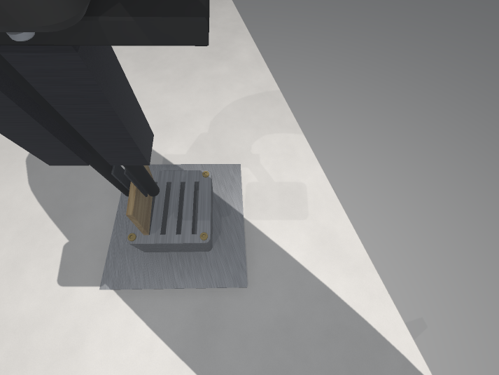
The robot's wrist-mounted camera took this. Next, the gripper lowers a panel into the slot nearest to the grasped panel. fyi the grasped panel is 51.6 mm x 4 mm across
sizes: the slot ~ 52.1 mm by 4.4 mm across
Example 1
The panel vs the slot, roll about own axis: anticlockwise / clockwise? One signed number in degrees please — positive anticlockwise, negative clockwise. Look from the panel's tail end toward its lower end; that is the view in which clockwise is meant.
3

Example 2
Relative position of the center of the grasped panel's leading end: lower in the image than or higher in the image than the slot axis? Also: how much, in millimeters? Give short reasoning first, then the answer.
Lower end at x=149, y=206, slot at x=151, y=206
Gap along the axis ≈ 8.3 mm
Pushed straight in, it lands at x=152, y=209
Its miss has a component of 3.0 px toward the bottom of the picture
Scale that way ≈ 1.03 px/mm
Offset = 3.0 / 1.03 = 2.9 mm
Final answer: lower, 2.9 mm

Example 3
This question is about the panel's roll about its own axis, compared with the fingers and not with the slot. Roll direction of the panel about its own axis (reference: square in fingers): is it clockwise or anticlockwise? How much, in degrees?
anticlockwise, 3°

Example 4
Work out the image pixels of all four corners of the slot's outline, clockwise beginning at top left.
x=152, y=181, x=157, y=181, x=149, y=234, x=144, y=234

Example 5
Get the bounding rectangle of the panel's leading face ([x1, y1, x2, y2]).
[143, 180, 153, 235]

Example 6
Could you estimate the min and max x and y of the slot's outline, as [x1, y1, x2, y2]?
[144, 181, 157, 234]

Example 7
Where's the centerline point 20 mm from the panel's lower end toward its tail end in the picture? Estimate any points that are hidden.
x=143, y=196

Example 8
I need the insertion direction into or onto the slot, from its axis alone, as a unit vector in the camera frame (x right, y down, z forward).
[-0.01, 0.43, 0.90]

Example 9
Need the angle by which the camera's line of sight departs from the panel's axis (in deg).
26°

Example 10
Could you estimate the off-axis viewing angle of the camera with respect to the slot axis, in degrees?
29°

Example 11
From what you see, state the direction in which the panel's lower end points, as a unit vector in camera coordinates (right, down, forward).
[-0.12, 0.43, 0.89]

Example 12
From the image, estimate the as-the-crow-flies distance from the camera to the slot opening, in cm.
20.0 cm

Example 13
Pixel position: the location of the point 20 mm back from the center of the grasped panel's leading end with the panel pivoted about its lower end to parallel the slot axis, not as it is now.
x=141, y=196
